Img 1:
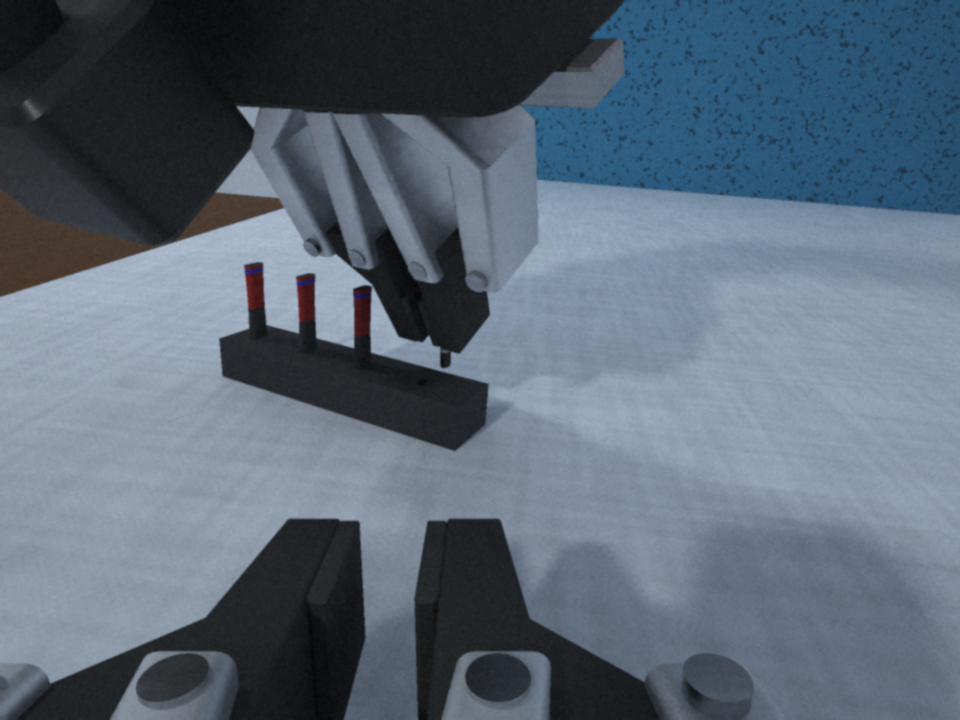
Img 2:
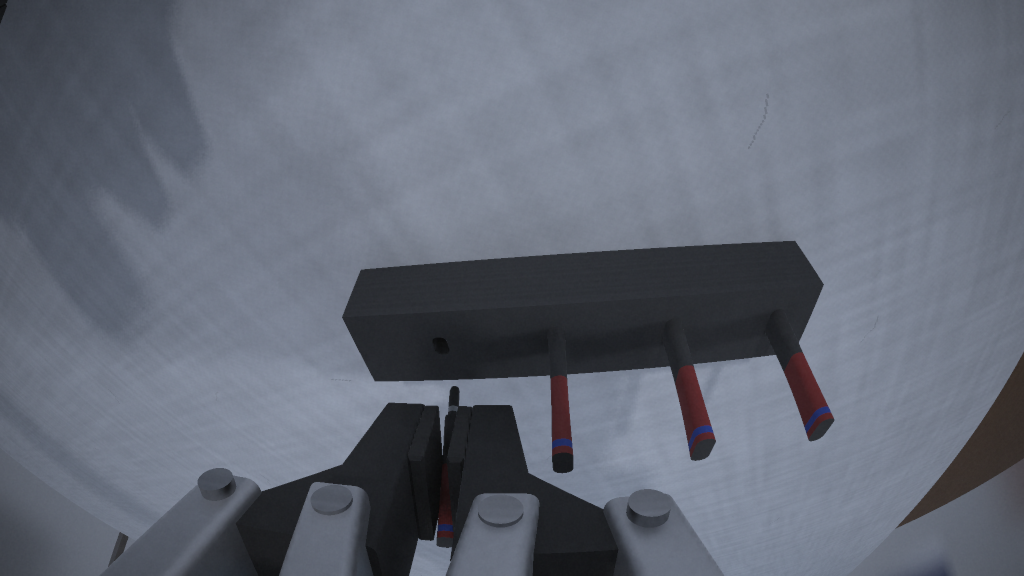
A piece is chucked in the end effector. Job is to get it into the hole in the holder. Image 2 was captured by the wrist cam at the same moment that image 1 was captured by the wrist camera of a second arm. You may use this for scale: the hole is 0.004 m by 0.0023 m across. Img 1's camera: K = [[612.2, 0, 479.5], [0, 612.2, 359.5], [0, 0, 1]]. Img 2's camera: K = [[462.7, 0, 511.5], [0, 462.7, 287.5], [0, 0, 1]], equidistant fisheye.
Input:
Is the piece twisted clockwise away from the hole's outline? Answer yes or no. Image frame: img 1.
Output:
Yes

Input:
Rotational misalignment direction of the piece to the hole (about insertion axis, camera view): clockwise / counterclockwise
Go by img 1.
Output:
clockwise

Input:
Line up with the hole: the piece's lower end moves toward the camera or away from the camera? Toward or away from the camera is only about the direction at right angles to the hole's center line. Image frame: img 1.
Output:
toward

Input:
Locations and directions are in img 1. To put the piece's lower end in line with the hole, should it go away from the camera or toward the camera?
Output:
toward

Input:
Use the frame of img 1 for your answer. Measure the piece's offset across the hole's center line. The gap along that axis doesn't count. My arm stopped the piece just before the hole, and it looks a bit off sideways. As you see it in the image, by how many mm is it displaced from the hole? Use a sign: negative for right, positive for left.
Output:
-6.0 mm

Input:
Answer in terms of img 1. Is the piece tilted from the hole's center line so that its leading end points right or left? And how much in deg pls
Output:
right, 1°

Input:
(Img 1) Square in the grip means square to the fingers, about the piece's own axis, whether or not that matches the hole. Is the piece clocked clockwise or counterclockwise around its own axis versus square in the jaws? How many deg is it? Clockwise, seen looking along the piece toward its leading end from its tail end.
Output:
clockwise, 9°

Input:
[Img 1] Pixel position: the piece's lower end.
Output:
(445, 367)

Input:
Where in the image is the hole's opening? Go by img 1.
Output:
(421, 381)

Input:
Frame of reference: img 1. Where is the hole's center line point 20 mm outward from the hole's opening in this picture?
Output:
(424, 306)

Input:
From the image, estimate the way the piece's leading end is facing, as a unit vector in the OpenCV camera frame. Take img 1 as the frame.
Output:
[-0.05, 0.94, 0.33]

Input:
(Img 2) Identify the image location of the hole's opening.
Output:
(441, 346)

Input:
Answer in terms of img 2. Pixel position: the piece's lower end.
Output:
(454, 390)

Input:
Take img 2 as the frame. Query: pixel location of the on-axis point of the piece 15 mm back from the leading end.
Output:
(449, 465)

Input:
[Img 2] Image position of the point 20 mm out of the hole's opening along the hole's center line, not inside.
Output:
(423, 457)

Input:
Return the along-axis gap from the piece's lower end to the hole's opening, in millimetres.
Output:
0.2 mm

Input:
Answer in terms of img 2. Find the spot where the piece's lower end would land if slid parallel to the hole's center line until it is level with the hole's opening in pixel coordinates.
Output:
(454, 389)

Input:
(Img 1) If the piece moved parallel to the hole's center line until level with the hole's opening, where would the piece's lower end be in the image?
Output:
(445, 367)

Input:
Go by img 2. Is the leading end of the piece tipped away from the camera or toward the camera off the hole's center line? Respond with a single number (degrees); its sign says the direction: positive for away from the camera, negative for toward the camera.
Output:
0

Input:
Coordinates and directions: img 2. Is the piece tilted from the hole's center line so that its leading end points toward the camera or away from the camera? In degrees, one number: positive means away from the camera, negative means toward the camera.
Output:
0
